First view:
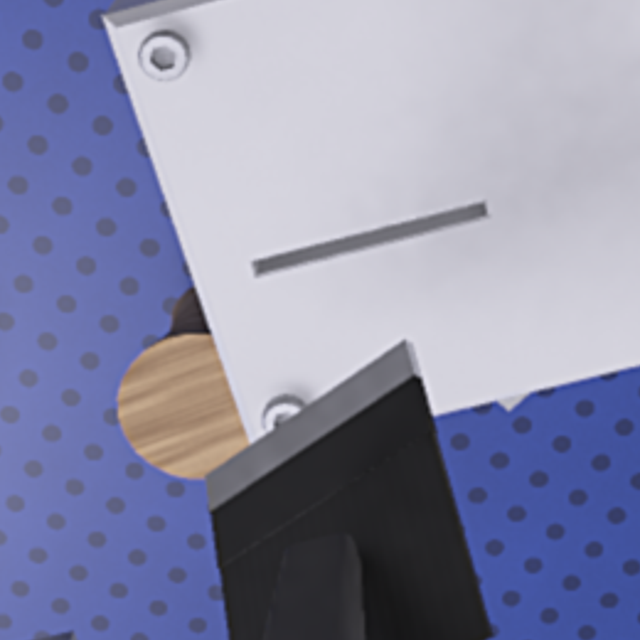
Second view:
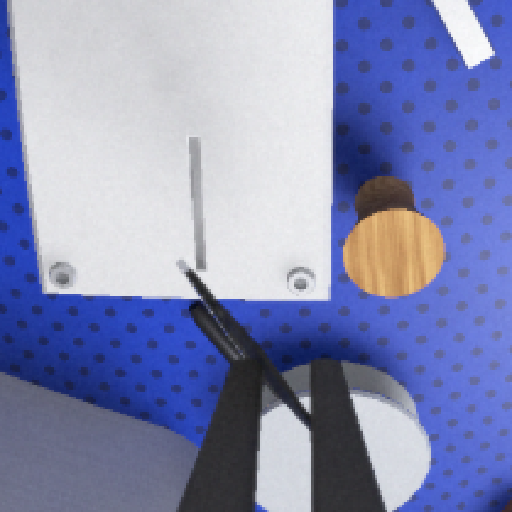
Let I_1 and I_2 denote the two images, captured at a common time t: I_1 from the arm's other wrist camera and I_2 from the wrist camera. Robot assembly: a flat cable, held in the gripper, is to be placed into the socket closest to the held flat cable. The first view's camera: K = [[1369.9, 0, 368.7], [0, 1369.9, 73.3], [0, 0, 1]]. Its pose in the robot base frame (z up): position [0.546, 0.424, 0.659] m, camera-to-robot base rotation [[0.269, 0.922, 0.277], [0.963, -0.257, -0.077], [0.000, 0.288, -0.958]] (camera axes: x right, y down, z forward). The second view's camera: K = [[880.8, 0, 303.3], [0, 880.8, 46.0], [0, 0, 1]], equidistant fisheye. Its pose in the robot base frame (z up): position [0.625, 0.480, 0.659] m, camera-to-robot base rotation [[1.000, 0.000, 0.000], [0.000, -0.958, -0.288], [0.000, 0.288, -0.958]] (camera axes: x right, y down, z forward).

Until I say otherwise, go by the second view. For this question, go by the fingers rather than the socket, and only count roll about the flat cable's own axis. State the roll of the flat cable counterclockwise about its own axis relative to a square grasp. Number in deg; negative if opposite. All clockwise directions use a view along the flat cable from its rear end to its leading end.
28

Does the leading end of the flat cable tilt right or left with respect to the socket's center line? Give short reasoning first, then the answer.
Leading end at [218, 317]
20 mm back along its center line: [273, 378]
If it were straight, that would be at [207, 396]
The difference has a component of 62.3 px right
At about 7.1 px/mm, that's 62.3 / 7.1 = 8.8 mm
Its rear end leans asin(8.8 / 20) = 26° that way, so its leading end points left
Answer: left

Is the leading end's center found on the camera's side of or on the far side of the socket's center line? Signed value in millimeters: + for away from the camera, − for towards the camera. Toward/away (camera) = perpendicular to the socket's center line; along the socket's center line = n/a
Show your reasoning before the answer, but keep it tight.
The second view: leading end at [218, 317], socket at [196, 206]
The first view: leading end at [305, 411], socket at [369, 239]
Let g be the gap along the axis, d the offset away from the second view's camera, and s the offset to the right in the second view
s ≈ 7.3 mm
In the second view it looks 16.7 mm out along the axis: 0.47 g + 0.88 d - 0.04 s = 16.7
In the first view it looks -6.2 mm across the axis (right is positive): -1.0 d + 0.06 s = -6.2
Solving: g = 23.7 mm, d = 6.6 mm
Answer: 6.6

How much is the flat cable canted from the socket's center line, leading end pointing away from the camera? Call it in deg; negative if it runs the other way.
11

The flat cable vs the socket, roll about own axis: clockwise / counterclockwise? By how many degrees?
counterclockwise, 27°

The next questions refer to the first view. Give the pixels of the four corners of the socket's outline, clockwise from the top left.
[252, 261], [484, 201], [488, 216], [256, 275]

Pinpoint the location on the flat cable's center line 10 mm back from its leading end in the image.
[324, 503]

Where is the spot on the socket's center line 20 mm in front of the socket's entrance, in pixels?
[369, 321]

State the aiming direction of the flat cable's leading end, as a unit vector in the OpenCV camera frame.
[-0.20, -0.66, 0.72]

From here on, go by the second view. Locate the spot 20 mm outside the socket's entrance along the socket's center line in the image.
[183, 262]

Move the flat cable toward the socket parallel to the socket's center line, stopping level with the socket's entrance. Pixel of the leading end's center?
[229, 245]

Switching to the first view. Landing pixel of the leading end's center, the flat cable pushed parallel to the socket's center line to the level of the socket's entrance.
[315, 301]

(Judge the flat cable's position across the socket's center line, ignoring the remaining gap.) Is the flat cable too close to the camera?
No.

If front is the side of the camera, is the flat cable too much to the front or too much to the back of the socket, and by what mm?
Too much to the back, 7.9 mm.
